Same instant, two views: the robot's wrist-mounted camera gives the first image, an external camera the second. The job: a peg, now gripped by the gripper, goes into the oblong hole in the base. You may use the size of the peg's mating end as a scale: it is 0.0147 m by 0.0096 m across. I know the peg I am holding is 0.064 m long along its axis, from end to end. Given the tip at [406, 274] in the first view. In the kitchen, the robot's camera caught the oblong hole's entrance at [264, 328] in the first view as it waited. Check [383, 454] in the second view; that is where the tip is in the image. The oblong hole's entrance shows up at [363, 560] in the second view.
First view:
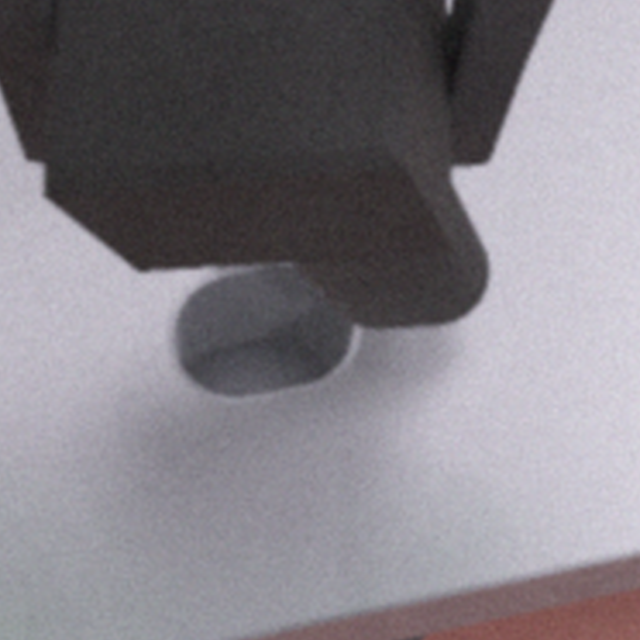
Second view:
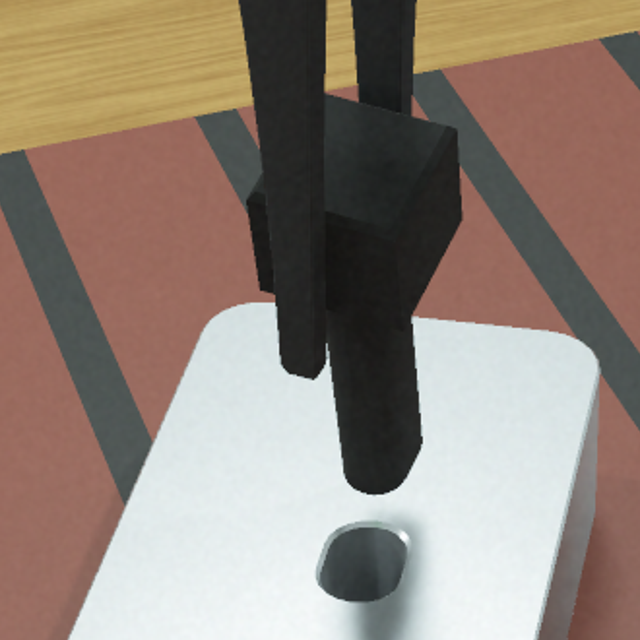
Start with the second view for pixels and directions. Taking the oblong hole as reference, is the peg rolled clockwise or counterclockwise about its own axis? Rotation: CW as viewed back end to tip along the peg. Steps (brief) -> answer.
Across its tip, its midline runs from [353, 445] to [413, 464]
Matched to the oblong hole, that would run from [351, 451] to [415, 458]
So it's rolled about 12° clockwise
So: clockwise

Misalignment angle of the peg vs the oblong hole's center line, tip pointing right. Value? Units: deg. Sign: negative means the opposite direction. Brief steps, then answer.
Tip at [383, 454]
50 mm back along its center line: [359, 230]
If it were straight, that would be at [375, 166]
The difference has a component of 18.2 px left
At about 7.48 px/mm, that's 18.2 / 7.48 = 2.4 mm
Its back end leans asin(2.4 / 50) = 3° that way, so its tip points right
So: 3

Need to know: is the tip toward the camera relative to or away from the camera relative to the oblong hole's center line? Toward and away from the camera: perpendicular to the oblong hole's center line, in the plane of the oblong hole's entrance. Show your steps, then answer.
The second view: tip at [383, 454], oblong hole at [363, 560]
The first view: tip at [406, 274], oblong hole at [264, 328]
Let g be the gap along the axis, d the offset away from the second view's camera, and s the offset to the right in the second view
s ≈ 3.3 mm
In the second view it looks 15.4 mm out along the axis: 0.75 g + 0.66 d = 15.4
In the first view it looks 12.3 mm across the axis (right is positive): 0.89 d + 0.46 s = 12.3
Solving: g = 9.9 mm, d = 12.1 mm
So: away

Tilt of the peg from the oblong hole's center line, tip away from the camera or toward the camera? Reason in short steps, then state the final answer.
If it were straight, the peg would be seen about 51° from end-on
It's seen about 37° from end-on
Its back end leans 51 - 37 = 14° toward the camera, so its tip points away from the camera
So: away

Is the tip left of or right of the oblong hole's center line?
right

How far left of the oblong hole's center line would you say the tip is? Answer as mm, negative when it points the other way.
-3.3

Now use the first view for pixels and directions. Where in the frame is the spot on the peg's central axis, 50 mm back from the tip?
[274, 82]

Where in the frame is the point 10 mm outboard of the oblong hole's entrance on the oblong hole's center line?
[265, 296]

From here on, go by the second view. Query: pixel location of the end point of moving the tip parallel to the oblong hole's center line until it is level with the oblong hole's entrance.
[384, 506]

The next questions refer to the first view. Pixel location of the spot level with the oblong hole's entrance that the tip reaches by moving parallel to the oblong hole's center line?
[397, 306]

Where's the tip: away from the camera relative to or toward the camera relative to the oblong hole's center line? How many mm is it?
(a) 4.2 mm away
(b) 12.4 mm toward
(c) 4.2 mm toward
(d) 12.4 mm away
a

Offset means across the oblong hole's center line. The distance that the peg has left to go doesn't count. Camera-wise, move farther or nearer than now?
Nearer
